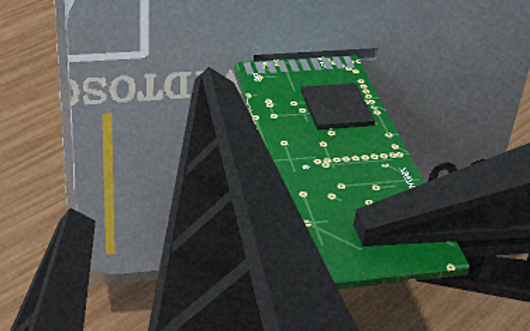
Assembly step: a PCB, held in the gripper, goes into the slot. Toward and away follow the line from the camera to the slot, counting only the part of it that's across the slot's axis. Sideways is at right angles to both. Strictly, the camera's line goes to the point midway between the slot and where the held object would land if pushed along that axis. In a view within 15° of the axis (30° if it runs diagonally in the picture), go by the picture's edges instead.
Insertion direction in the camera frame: [-0.21, -0.58, 0.79]
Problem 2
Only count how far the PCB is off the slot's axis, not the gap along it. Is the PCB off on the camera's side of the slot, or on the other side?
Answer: the camera's side
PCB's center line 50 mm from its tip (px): (385, 265)
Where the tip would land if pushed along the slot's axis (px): (294, 58)
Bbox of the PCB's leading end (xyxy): [234, 54, 356, 69]
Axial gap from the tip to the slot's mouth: 1 mm
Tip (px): (295, 62)
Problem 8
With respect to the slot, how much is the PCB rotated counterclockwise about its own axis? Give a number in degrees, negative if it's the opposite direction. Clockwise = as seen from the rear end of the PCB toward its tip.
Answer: 0.0
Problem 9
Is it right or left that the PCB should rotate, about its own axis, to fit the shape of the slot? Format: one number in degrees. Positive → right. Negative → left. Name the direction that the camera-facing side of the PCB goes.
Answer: 0.0
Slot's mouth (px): (316, 57)
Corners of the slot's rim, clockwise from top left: (253, 54), (378, 47), (376, 59), (252, 66)
